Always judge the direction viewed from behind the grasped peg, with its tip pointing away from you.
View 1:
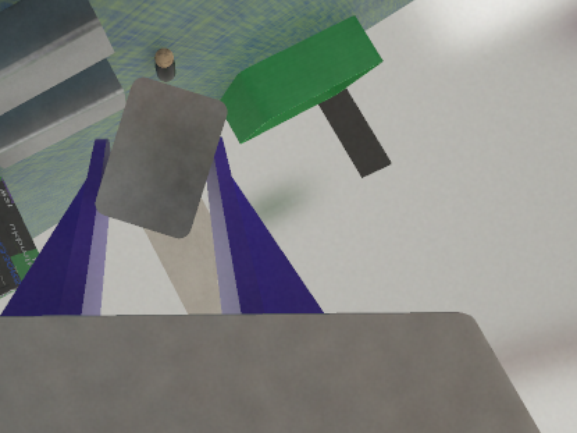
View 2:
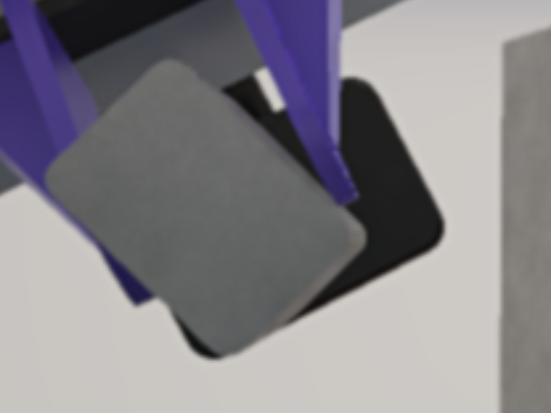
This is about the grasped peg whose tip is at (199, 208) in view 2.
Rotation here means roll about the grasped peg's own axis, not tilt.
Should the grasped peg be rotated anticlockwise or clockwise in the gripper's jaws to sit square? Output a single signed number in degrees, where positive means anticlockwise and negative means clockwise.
18
